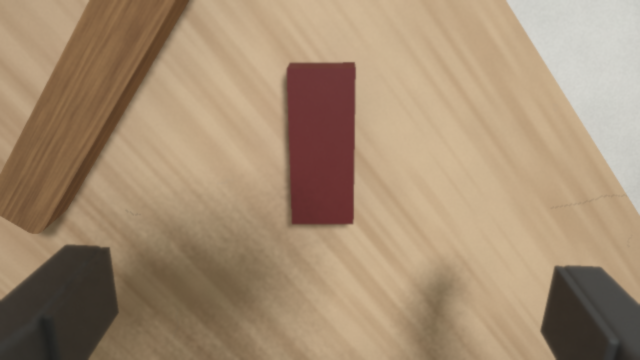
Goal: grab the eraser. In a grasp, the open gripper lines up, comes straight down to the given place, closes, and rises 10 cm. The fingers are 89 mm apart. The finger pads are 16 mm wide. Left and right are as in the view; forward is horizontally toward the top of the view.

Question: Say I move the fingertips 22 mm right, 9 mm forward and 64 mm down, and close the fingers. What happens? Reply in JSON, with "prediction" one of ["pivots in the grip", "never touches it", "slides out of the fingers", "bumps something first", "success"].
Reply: {"prediction": "success"}

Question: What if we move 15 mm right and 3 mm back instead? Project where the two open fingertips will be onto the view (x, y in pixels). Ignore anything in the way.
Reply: (185, 293) and (616, 311)
